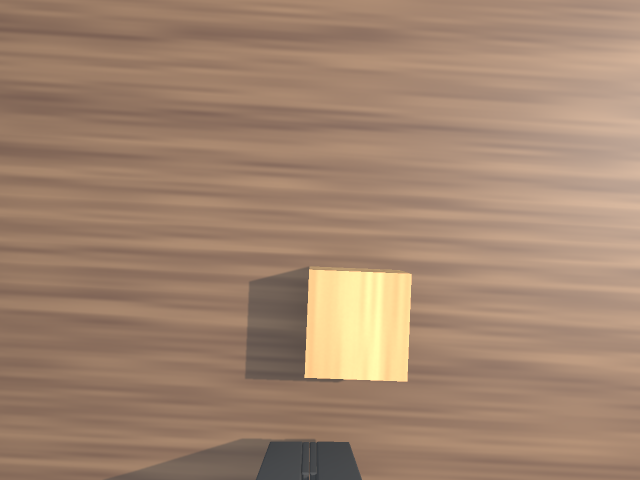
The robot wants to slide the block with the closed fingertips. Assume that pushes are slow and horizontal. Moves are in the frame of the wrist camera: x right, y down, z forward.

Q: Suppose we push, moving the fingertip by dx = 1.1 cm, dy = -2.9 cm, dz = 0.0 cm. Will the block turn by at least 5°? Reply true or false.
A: false
